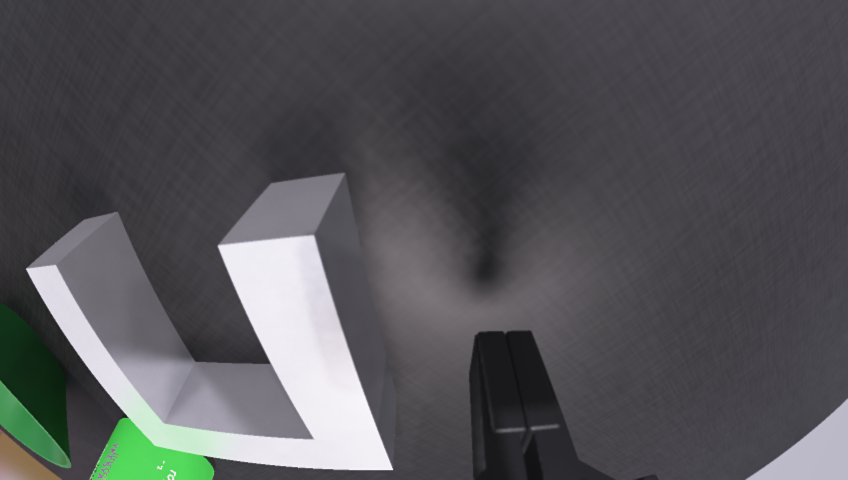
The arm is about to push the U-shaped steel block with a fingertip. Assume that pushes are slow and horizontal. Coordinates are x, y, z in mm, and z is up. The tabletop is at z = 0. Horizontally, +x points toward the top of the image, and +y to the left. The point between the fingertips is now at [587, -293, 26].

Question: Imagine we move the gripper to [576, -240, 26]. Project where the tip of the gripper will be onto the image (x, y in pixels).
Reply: [318, 380]

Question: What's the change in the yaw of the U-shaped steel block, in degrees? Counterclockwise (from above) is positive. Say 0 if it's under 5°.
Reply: 0
